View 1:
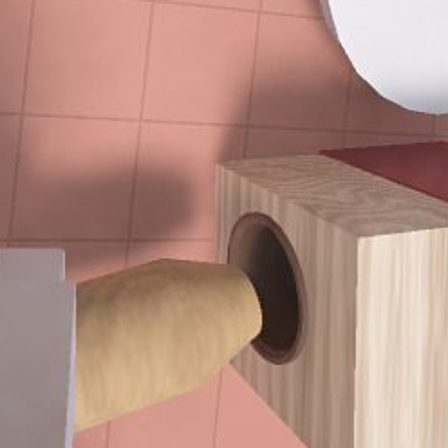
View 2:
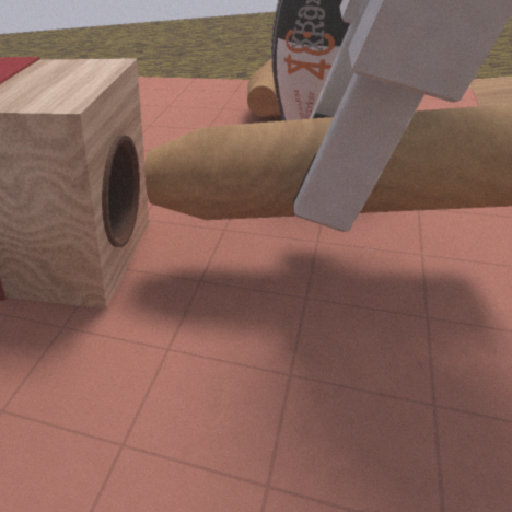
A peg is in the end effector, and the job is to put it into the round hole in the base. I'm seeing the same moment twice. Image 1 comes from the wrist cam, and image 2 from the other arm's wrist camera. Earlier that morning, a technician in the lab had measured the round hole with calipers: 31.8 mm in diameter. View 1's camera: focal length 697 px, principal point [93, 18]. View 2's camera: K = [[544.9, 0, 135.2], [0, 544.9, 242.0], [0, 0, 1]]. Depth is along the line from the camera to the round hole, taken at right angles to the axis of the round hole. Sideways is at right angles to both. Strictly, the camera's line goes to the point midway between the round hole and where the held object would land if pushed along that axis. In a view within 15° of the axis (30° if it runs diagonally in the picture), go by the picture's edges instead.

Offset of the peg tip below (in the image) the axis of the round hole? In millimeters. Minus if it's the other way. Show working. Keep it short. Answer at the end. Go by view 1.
Tip at [242, 299], round hole at [261, 286]
Gap along the axis ≈ 8.9 mm
Pushed straight in, it lands at [273, 295]
Its miss has a component of 10.7 px down in the image
Scale that way ≈ 4.19 px/mm
Offset = 10.7 / 4.19 = 2.6 mm
Answer: +2.6

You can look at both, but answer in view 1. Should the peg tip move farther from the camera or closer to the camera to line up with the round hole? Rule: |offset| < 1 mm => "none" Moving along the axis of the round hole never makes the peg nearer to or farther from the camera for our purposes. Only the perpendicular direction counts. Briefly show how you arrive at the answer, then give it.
View 1: tip at [242, 299], round hole at [261, 286]
View 2: tip at [149, 177], round hole at [125, 192]
Let g be the gap along the axis, d the offset away from view 1's camera, and s the offset downward in view 1
s ≈ 2.5 mm
In view 1 it looks 5.3 mm out along the axis: 0.88 g + 0.47 d = 5.3
In view 2 it looks -5.2 mm across the axis (down is positive): 0.58 d - 0.82 s = -5.2
Solving: g = 8.9 mm, d = -5.4 mm
Answer: farther
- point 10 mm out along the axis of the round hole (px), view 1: [226, 290]
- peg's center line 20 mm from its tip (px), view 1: [171, 323]
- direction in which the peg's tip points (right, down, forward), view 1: [0.93, -0.15, 0.33]
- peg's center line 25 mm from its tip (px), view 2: [226, 172]
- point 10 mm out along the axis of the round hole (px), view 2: [153, 193]
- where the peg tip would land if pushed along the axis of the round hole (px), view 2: [123, 176]
